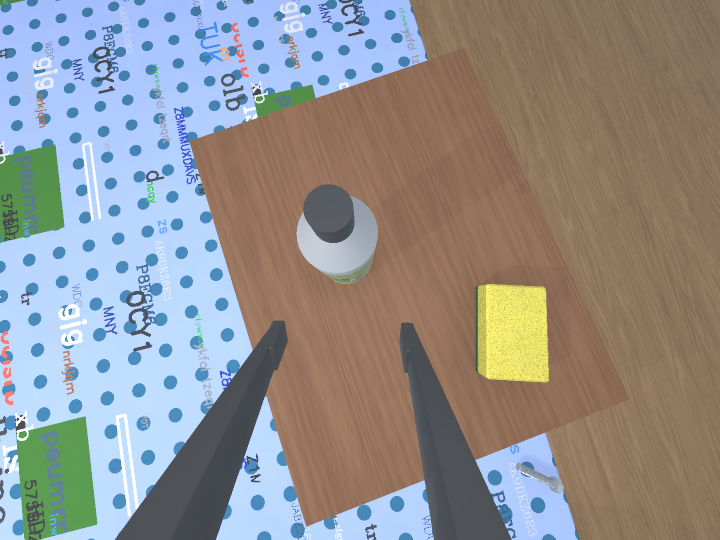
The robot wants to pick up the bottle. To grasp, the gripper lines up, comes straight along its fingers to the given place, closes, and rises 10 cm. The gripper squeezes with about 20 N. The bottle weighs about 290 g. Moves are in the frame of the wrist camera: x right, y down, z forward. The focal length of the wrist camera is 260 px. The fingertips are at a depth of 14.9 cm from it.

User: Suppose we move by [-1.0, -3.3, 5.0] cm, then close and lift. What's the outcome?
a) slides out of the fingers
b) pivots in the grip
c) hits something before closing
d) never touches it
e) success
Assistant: a

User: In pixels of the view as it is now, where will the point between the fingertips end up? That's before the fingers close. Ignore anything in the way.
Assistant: [334, 272]
